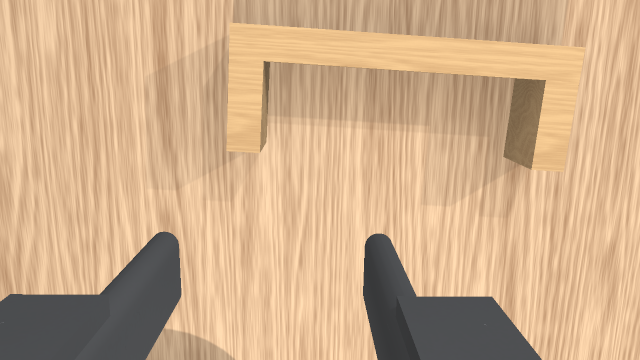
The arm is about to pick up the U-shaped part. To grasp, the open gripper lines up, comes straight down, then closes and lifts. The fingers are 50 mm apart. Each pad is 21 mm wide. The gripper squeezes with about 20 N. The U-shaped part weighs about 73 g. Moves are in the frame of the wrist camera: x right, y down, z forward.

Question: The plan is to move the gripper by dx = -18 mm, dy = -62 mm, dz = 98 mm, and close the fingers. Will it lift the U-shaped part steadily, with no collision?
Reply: Yes
